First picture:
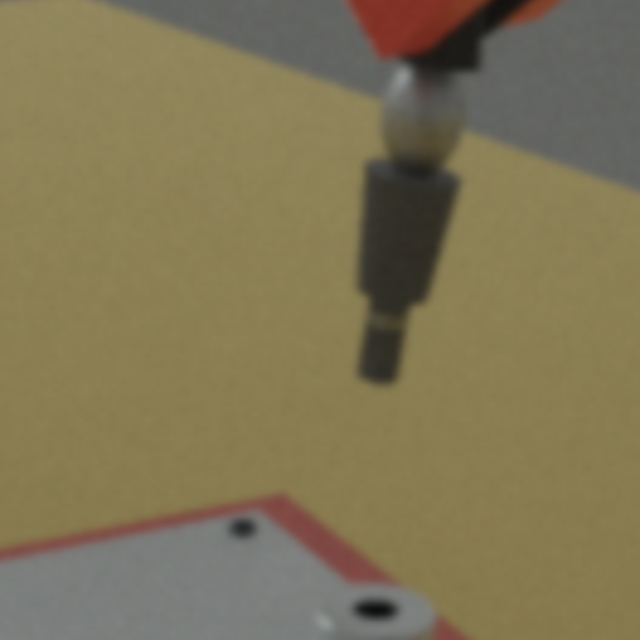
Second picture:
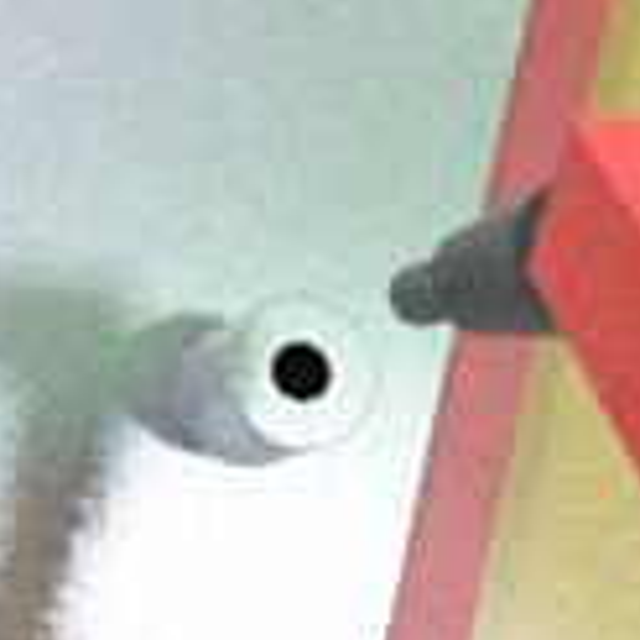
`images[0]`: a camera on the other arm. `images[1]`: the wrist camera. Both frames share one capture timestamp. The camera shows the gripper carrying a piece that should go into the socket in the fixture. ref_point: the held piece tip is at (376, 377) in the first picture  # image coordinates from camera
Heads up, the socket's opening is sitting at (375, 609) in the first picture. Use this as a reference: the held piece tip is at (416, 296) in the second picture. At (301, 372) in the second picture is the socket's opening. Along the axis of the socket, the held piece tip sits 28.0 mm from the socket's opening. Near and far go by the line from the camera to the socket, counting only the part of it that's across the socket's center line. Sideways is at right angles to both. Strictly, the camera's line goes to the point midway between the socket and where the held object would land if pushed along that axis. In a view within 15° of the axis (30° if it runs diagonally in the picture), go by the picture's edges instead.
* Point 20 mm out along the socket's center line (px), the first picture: (384, 449)
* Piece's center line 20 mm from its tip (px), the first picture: (407, 204)
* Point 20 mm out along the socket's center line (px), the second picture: (380, 336)
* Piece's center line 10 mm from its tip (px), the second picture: (482, 280)
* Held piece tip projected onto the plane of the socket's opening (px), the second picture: (300, 352)
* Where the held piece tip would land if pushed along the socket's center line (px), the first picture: (364, 604)
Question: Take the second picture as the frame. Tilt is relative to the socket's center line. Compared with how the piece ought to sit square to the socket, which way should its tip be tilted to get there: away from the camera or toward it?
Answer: Away from the camera
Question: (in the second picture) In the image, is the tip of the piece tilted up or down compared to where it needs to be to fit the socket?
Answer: up
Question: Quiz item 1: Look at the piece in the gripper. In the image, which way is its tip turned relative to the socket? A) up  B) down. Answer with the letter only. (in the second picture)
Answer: A
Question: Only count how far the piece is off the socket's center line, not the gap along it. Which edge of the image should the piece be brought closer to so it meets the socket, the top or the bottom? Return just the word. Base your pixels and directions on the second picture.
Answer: bottom
